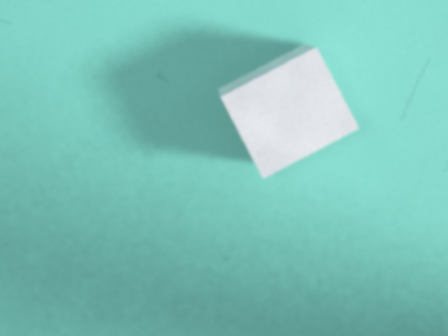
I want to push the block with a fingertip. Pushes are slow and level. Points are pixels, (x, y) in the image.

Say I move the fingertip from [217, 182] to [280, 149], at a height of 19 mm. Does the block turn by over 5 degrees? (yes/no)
yes
